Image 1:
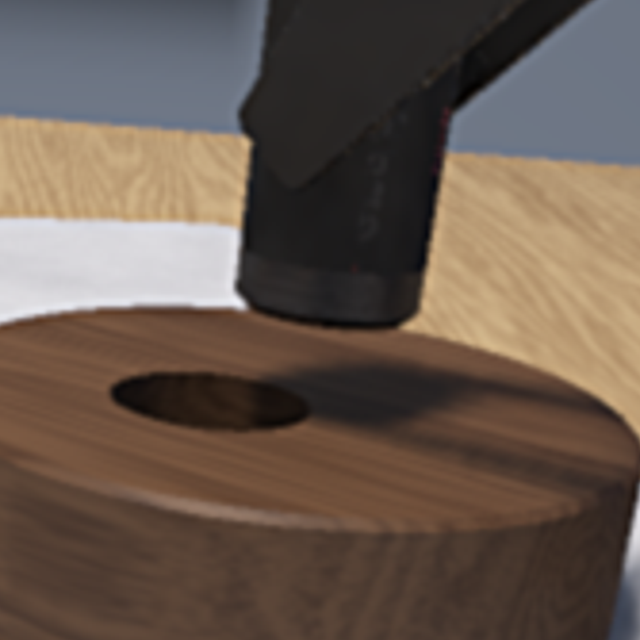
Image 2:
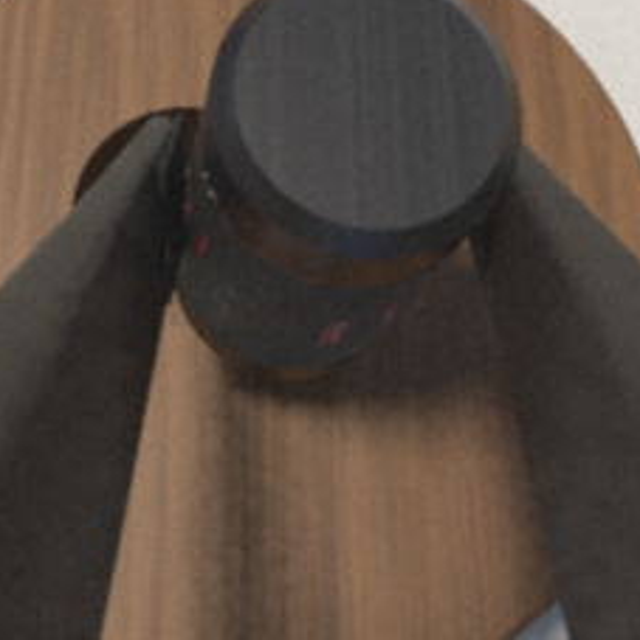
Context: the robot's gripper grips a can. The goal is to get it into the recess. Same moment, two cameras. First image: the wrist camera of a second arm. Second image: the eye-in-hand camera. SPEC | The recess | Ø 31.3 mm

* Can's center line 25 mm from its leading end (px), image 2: (314, 207)
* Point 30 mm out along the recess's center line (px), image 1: (230, 201)
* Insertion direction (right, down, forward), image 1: [-0.09, 0.91, 0.40]
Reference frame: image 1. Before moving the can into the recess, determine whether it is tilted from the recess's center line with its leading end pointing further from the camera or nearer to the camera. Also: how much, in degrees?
1.9° nearer
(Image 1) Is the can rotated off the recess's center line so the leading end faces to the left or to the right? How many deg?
0.7° left
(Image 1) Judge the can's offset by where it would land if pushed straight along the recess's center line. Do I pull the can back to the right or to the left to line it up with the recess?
left
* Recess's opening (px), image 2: (185, 212)
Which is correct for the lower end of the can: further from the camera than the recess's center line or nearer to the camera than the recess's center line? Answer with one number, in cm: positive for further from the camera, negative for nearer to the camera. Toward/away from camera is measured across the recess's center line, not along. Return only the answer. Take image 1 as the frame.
0.50
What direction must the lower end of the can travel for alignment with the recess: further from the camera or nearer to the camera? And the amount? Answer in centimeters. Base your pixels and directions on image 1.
0.50 cm nearer
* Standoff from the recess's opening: 1.41 cm
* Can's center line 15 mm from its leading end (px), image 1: (339, 212)
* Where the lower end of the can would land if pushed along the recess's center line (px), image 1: (313, 401)
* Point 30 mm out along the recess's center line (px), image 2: (193, 137)
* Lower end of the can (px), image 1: (325, 312)
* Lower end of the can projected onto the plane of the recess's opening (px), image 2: (273, 293)
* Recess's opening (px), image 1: (210, 399)
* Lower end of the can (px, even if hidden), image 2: (284, 267)
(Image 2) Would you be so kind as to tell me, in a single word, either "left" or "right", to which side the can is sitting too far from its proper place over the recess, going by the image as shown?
right
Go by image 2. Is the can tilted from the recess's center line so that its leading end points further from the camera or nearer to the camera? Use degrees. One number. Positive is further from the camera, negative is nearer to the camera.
-0.7
